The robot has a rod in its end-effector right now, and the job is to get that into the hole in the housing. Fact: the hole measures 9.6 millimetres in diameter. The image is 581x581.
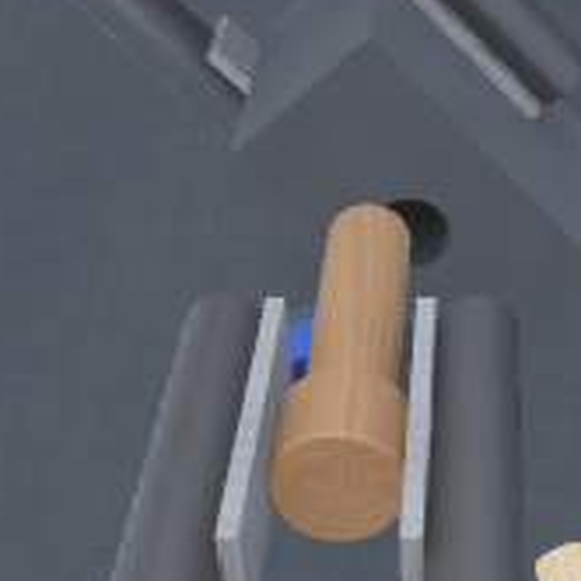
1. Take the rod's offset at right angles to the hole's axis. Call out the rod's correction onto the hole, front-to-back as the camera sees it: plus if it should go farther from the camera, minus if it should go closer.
+8.7 mm
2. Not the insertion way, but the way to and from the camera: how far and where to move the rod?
8.7 mm farther from the camera
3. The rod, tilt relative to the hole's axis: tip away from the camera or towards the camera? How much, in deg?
away, 0.2°
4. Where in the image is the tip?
(369, 240)
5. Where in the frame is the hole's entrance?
(410, 233)
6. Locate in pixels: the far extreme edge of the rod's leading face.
(366, 274)
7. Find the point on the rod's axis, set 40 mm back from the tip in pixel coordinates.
(340, 471)
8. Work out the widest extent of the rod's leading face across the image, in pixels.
82 px
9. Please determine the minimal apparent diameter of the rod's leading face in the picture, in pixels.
70 px
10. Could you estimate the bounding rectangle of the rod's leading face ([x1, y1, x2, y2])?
[328, 204, 410, 275]
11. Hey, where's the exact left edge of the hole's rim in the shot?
(370, 229)
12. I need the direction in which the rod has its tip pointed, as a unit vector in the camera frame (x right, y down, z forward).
[-0.05, -0.57, 0.82]
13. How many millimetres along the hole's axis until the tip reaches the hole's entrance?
17.2 mm
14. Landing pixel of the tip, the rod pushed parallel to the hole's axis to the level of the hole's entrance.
(379, 165)
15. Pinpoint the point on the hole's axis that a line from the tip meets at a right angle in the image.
(403, 311)
